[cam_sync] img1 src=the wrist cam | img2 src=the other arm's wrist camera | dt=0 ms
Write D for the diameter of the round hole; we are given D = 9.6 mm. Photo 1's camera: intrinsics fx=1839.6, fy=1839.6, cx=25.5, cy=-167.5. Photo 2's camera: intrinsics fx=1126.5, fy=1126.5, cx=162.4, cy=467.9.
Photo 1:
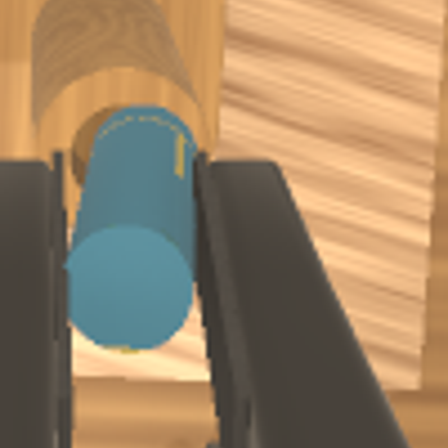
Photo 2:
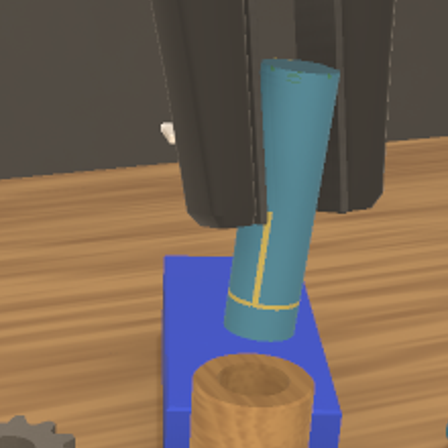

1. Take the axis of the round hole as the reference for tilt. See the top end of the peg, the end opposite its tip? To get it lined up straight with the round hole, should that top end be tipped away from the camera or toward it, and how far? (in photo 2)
Toward the camera, 4 degrees.
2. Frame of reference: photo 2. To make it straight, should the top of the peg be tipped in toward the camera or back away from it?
It should be tipped 4 degrees in toward the camera.
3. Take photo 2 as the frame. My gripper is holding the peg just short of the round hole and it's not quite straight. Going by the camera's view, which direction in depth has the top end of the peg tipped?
Away from the camera
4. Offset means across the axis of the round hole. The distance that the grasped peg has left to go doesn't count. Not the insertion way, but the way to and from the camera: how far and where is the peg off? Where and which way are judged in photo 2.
3 mm too close to the camera
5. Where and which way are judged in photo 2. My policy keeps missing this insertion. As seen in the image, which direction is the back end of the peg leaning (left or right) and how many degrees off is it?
Right, 4 degrees
